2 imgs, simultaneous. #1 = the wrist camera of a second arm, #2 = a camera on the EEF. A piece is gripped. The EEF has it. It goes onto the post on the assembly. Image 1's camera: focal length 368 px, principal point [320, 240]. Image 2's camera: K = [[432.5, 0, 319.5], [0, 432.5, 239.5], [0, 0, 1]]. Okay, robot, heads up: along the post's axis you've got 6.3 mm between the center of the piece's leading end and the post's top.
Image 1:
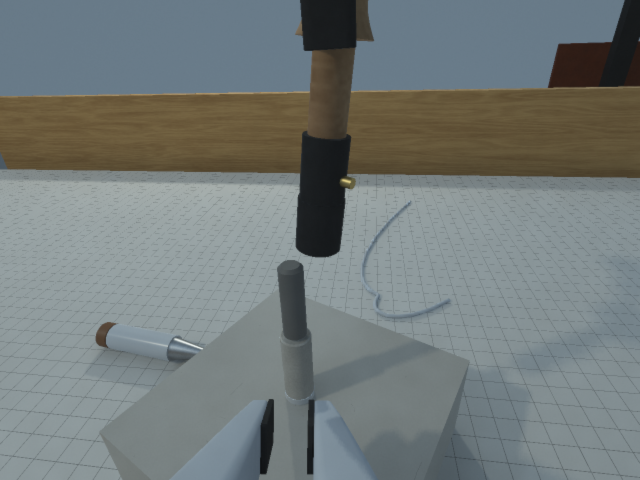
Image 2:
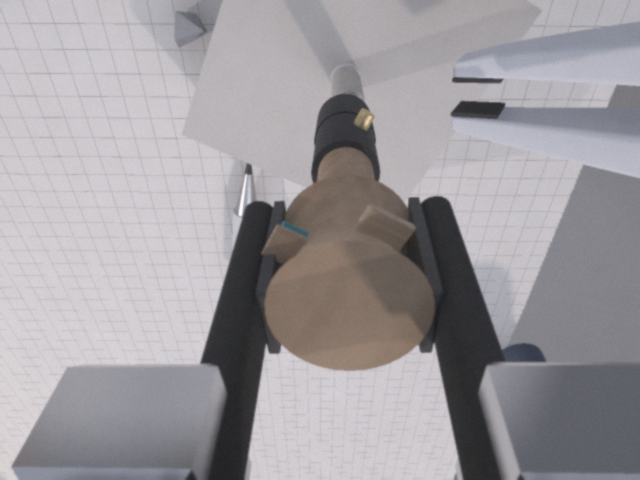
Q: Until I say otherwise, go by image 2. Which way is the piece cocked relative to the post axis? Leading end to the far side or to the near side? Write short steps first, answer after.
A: Leading end at [344, 121]
50 mm back along its center line: [346, 192]
If it were straight, that would be at [351, 213]
The difference has a component of 20.5 px to the near side
At about 4.05 px/mm, that's 20.5 / 4.05 = 5.1 mm
Its rear end leans asin(5.1 / 50) = 6° that way, so its leading end points to the far side
So: far side
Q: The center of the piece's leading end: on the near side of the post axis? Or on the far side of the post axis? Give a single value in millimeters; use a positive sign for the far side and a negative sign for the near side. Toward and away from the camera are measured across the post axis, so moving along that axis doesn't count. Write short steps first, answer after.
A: Image 2: leading end at [344, 121], post at [352, 143]
Image 1: leading end at [317, 246], post at [290, 264]
Let g be the gap along the axis, d the offset away from image 2's camera, and s the offset to the right in image 2
s ≈ -1.9 mm
In image 2 it looks -6.8 mm out along the axis: 0.42 g + 0.91 d + 0.01 s = -6.8
In image 1 it looks 5.7 mm out along the axis: 0.85 g + 0.06 d - 0.52 s = 5.7
Solving: g = 6.3 mm, d = -10.3 mm
So: -10.3
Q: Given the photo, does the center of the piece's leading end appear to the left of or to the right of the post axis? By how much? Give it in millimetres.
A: 1.9 mm left
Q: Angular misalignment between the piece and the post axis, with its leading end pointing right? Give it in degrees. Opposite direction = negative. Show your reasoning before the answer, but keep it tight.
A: Leading end at [344, 121]
50 mm back along its center line: [346, 192]
If it were straight, that would be at [351, 213]
The difference has a component of 3.5 px left
At about 4.81 px/mm, that's 3.5 / 4.81 = 0.7 mm
Its rear end leans asin(0.7 / 50) = 1° that way, so its leading end points right
So: 1
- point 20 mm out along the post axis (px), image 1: [286, 215]
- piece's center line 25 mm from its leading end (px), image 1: [323, 181]
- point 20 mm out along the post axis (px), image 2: [355, 172]
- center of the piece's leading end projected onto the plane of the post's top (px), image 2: [343, 113]
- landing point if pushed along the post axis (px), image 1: [318, 261]
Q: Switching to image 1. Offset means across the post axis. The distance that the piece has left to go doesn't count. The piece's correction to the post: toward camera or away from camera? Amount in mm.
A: Toward camera, 1.2 mm.
